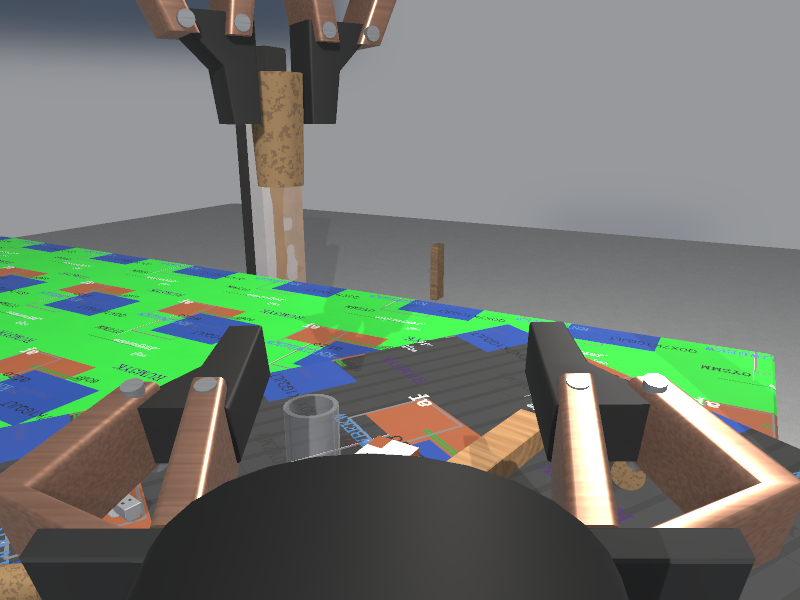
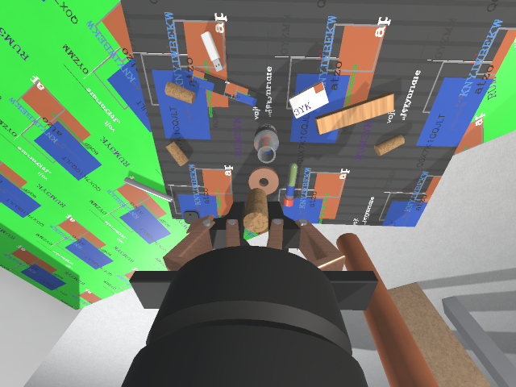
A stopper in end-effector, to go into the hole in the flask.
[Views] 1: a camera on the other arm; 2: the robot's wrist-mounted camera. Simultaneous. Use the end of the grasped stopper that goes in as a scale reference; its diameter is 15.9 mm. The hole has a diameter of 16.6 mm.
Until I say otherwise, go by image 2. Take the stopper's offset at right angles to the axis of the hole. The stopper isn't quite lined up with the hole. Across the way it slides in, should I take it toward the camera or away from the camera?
toward
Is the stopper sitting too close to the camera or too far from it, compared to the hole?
Too far
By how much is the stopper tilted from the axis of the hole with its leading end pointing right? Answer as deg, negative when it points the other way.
0
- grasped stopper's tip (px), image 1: (281, 185)
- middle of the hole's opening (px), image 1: (311, 405)
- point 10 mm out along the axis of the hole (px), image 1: (309, 380)
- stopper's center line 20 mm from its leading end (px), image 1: (277, 120)
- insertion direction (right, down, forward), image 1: [0.00, 0.96, 0.28]
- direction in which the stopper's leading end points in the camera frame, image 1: [0.00, 0.96, 0.28]
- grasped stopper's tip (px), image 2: (257, 195)
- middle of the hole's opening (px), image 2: (266, 154)
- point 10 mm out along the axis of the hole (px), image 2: (266, 158)
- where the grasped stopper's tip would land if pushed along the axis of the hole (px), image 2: (259, 158)
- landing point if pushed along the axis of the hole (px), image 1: (294, 415)
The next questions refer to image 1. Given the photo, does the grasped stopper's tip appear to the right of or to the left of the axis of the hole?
left
